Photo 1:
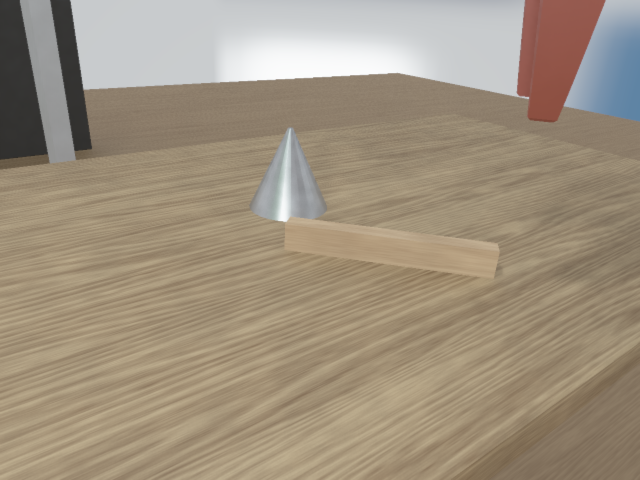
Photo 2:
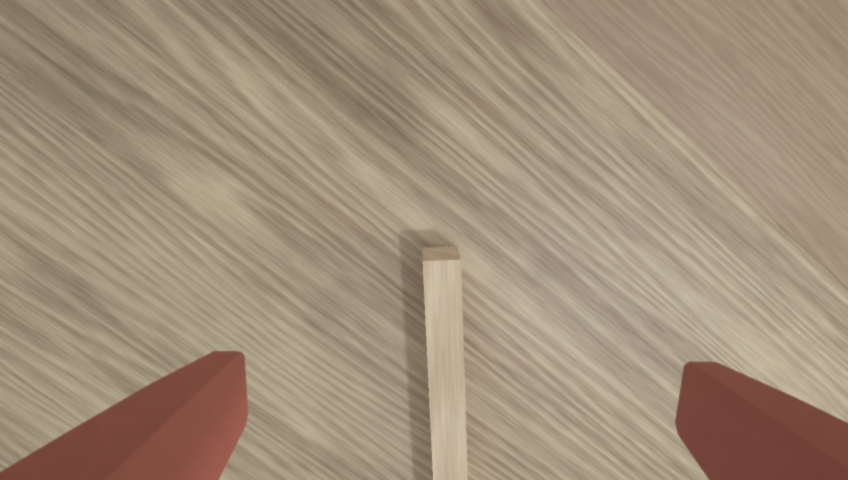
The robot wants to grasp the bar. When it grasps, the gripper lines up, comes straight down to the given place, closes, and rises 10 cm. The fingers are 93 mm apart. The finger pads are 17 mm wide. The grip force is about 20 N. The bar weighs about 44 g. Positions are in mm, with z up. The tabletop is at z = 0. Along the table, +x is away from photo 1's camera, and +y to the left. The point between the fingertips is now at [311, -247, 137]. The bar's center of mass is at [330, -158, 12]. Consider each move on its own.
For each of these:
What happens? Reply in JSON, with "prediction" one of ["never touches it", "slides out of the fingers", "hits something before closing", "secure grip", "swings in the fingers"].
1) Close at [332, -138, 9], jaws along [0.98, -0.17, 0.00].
{"prediction": "secure grip"}
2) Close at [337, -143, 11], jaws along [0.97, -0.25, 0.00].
{"prediction": "secure grip"}
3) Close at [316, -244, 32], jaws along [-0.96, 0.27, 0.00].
{"prediction": "never touches it"}
